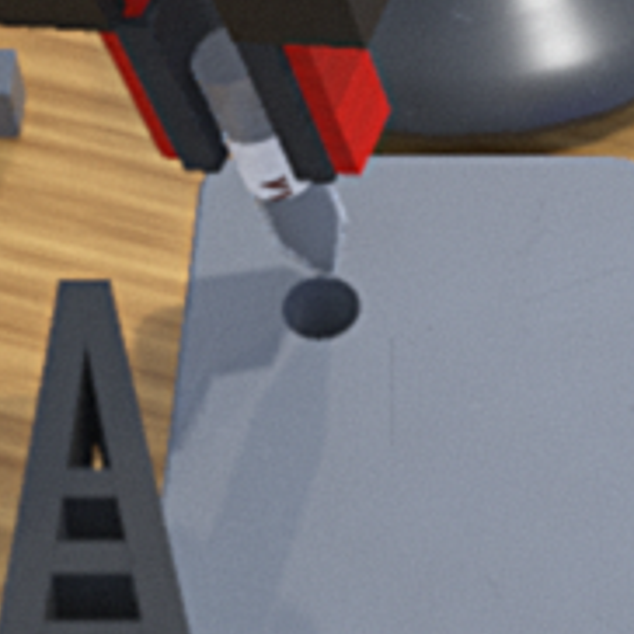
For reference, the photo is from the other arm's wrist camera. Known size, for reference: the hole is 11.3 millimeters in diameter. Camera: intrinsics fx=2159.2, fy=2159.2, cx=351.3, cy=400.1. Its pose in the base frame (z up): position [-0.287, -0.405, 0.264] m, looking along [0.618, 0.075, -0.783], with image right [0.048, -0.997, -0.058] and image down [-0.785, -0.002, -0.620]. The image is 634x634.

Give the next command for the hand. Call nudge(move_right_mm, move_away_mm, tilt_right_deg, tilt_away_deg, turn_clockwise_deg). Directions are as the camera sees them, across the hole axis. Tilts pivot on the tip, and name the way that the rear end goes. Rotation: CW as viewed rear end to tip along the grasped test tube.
nudge(-1.7, -3.3, 11, -5, 0)
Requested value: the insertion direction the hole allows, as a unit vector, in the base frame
[0.10, 0.00, -0.99]
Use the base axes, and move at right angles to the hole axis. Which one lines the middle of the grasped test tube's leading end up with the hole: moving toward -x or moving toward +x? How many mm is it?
-x, 3.5 mm
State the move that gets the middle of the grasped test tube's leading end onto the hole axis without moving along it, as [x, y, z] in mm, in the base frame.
[-3.5, 1.2, -0.4]
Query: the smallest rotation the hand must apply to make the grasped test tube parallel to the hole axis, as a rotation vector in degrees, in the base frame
[12, -3, 1]
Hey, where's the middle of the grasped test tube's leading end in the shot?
[328, 271]
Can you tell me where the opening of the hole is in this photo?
[321, 307]
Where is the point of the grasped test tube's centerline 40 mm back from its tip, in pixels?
[242, 77]
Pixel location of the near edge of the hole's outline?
[325, 340]
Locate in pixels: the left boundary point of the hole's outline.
[282, 312]
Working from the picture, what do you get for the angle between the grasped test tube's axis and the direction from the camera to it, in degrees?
42.5°
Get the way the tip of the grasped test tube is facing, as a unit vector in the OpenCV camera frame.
[0.27, 0.57, 0.78]
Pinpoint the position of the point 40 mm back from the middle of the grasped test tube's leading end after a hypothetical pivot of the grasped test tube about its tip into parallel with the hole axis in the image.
[305, 86]
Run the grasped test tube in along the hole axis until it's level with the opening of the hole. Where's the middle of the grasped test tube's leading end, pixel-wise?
[330, 287]
